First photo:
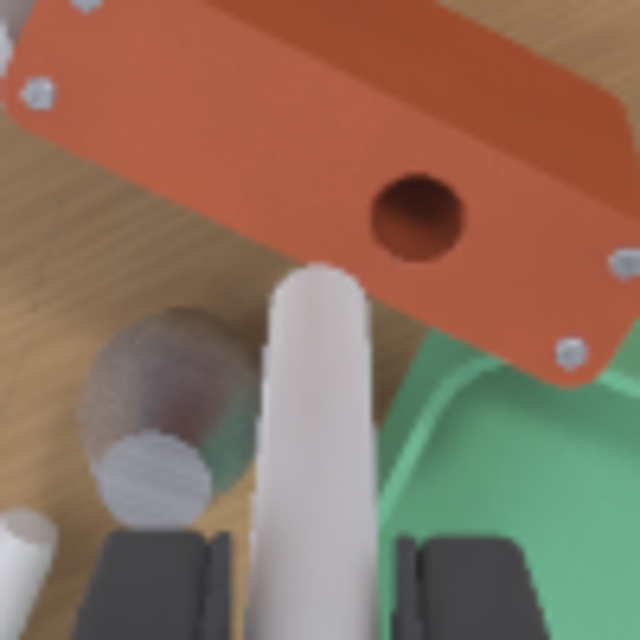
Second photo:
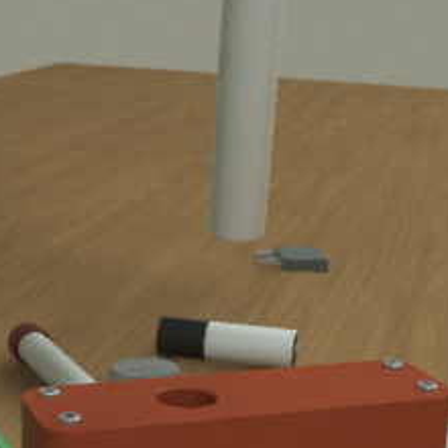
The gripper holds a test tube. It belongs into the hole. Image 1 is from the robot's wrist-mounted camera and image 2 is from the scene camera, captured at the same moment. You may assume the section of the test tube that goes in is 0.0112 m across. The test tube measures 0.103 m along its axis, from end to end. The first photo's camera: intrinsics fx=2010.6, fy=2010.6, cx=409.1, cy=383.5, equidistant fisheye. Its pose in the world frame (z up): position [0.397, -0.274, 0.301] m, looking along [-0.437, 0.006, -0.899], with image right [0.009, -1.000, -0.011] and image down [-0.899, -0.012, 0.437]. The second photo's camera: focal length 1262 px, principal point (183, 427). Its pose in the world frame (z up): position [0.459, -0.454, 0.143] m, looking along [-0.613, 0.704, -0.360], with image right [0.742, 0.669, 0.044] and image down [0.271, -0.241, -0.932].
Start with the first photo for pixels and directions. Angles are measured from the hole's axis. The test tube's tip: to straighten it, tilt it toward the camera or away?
Toward, by 3°.
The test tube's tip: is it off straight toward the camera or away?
Away, by 3°.
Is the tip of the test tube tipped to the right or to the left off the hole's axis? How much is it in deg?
2 degrees left
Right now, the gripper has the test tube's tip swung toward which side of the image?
Left
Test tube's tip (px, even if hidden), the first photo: (319, 309)
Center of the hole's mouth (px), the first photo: (417, 221)
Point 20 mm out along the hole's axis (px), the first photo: (416, 281)
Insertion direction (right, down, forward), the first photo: [0.01, -0.44, 0.90]
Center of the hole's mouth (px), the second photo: (186, 396)
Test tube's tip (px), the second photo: (235, 235)
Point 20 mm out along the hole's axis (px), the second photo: (190, 300)
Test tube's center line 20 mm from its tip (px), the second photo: (243, 133)
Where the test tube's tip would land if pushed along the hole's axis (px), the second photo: (226, 386)
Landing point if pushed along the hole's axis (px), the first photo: (331, 210)
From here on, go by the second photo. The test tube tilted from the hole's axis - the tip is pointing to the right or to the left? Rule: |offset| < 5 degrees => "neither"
neither
